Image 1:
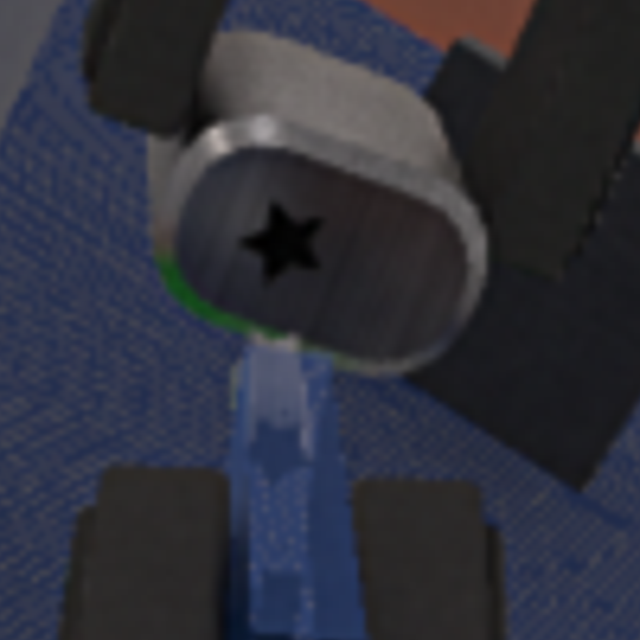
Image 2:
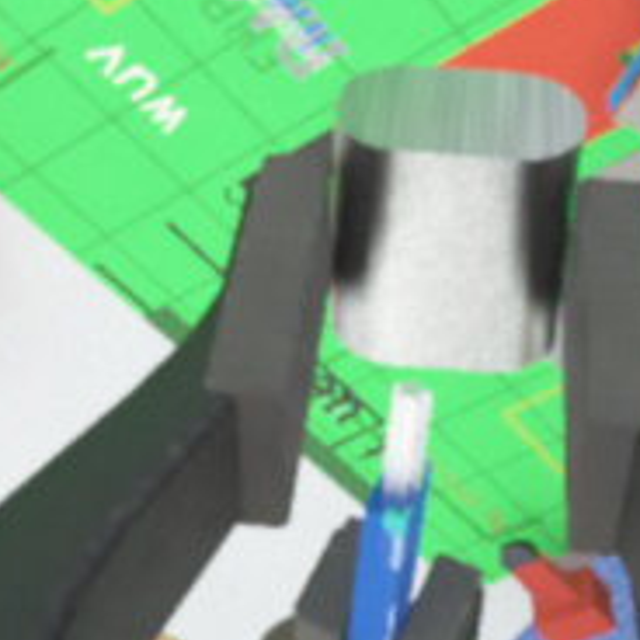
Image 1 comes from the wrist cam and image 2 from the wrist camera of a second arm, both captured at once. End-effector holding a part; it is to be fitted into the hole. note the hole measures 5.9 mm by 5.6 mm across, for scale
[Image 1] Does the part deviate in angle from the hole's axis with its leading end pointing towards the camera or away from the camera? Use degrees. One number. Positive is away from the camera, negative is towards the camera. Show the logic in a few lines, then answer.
If it were straight, the part would be seen about 20° from end-on
It's seen about 18° from end-on
Its rear end leans 20 - 18 = 2° towards the camera, so its leading end points away from the camera
Final answer: 2
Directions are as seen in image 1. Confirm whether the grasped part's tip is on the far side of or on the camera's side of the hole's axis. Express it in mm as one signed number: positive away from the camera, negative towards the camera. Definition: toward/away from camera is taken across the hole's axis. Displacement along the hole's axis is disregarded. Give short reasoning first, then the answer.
Image 1: leading end at x=270, y=357, hole at x=284, y=244
Image 2: leading end at x=411, y=389, hole at x=416, y=326
Let g be the gap along the axis, d the offset away from image 1's camera, and s the offset to the right in image 1
s ≈ -2.3 mm
In image 1 it looks 7.1 mm out along the axis: 0.31 g + 0.95 d + 0.02 s = 7.1
In image 2 it looks 7.3 mm out along the axis: 0.76 g - 0.54 d + 0.35 s = 7.3
Solving: g = 13.0 mm, d = 3.3 mm
Final answer: 3.3
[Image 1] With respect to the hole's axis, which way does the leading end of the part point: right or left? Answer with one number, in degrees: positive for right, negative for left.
2
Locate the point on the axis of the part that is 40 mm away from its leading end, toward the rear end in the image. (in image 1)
x=284, y=591
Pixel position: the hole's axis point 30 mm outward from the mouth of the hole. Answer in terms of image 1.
x=315, y=397
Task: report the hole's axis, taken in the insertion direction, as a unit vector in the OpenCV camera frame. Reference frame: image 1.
[-0.07, -0.43, 0.90]
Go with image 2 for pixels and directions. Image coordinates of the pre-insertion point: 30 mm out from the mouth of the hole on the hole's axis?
x=404, y=517
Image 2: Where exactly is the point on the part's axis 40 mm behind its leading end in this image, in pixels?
x=381, y=617
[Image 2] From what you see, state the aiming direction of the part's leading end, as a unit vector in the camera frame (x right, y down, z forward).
[0.10, -0.81, -0.58]
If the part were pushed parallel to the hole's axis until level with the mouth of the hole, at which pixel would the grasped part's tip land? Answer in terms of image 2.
x=416, y=302
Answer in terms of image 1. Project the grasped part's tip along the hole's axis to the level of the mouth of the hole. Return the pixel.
x=260, y=294
